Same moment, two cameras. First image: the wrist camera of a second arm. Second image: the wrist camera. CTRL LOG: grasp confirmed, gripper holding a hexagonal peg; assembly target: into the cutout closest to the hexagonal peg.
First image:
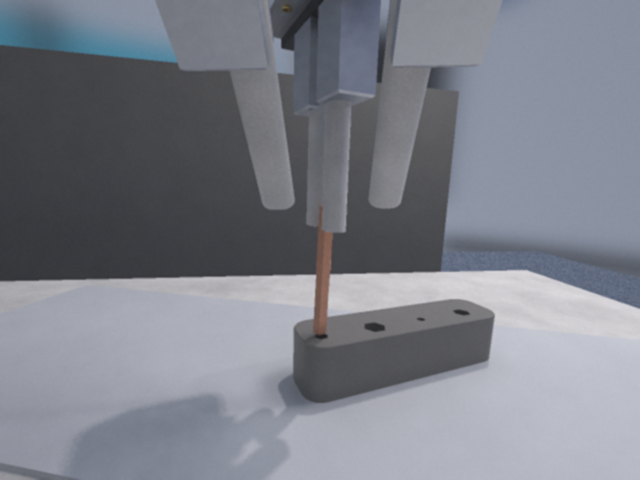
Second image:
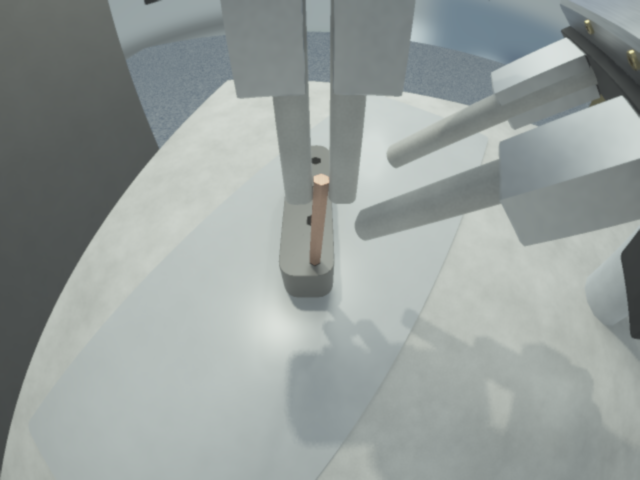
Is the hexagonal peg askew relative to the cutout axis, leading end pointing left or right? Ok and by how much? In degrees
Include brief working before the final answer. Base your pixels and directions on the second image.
Leading end at [314, 260]
50 mm back along its center line: [318, 209]
If it were straight, that would be at [312, 208]
The difference has a component of 6.6 px right
At about 1.92 px/mm, that's 6.6 / 1.92 = 3.4 mm
Its top leans asin(3.4 / 50) = 4° that way, so its leading end points left
So: 4° left

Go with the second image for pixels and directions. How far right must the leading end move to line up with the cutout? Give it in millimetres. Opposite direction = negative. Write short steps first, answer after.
Leading end at [314, 260], cutout at [315, 261]
Gap along the axis ≈ 2.9 mm
Pushed straight in, it lands at [314, 262]
Its miss has a component of 0.2 px left
Scale that way ≈ 1.5 px/mm
Offset = 0.2 / 1.5 = 0.1 mm
So: 0.1
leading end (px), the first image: [319, 331]
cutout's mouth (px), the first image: [321, 336]
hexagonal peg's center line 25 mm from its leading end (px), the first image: [322, 290]
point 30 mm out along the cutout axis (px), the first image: [322, 285]
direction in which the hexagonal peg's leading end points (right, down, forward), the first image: [-0.06, 0.97, 0.25]
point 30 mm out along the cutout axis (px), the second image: [313, 233]
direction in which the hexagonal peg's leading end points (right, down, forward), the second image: [-0.06, 0.59, 0.80]
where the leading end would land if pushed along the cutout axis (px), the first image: [319, 336]

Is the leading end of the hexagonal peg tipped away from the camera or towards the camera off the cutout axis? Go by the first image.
away

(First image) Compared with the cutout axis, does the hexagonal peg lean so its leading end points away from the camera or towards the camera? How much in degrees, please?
4° away
